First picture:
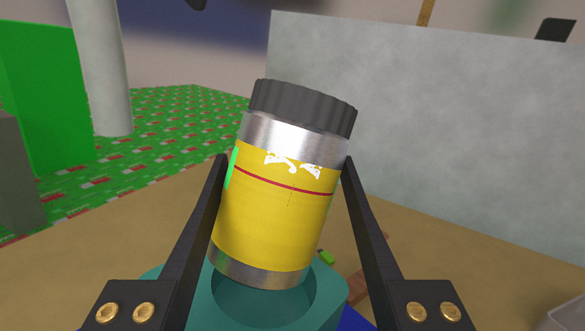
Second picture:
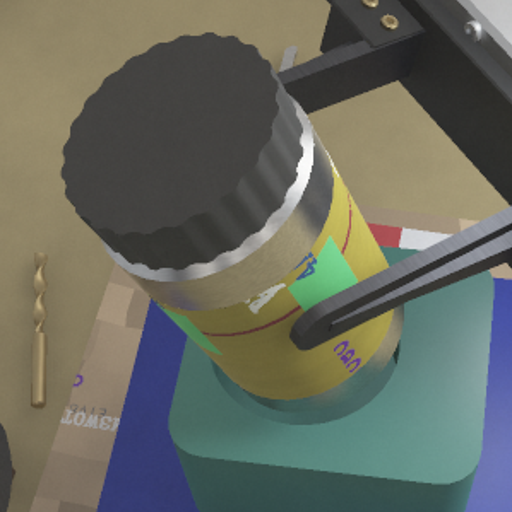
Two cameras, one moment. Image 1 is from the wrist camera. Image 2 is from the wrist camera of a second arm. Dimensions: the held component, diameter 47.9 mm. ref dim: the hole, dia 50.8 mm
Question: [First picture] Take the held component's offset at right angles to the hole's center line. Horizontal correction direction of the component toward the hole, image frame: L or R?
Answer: R
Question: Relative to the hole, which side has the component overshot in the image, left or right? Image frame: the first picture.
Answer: Left
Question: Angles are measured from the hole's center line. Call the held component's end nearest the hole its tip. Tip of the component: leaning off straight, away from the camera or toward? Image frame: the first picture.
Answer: Toward
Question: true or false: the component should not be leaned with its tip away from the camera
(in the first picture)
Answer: false
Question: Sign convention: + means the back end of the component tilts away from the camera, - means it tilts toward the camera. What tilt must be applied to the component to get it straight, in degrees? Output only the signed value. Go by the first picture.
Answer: -17
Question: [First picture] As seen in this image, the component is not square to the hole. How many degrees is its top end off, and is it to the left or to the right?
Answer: 9 degrees, to the right
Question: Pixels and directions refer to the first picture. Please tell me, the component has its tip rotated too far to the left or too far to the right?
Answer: Too far to the left.
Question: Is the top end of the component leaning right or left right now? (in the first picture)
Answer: Right
